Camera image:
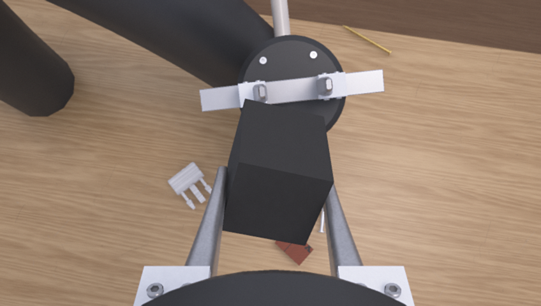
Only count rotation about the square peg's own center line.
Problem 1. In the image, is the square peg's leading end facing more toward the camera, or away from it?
away
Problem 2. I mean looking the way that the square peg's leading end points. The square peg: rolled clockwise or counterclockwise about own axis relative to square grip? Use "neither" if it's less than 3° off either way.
clockwise
